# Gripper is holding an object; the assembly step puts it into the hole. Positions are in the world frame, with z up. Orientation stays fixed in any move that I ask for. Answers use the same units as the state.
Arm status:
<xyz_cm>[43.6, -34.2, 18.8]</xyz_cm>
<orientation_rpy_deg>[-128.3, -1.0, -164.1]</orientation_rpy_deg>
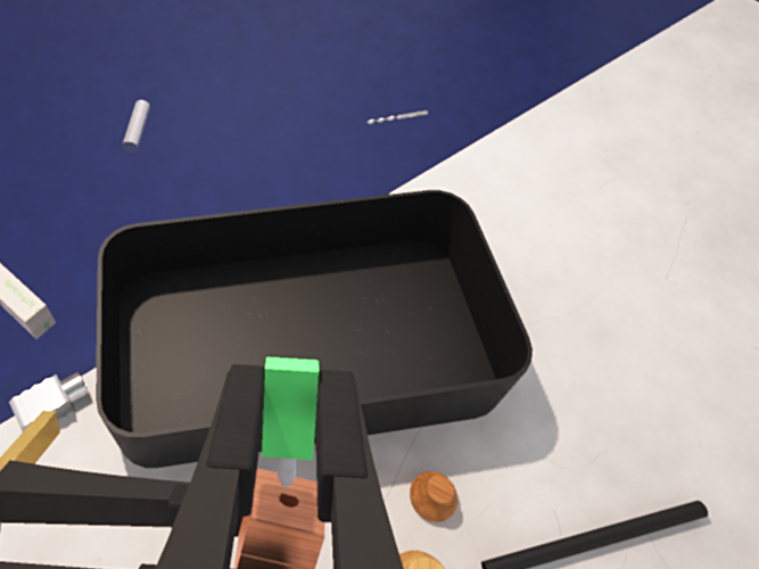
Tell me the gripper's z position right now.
18.8 cm
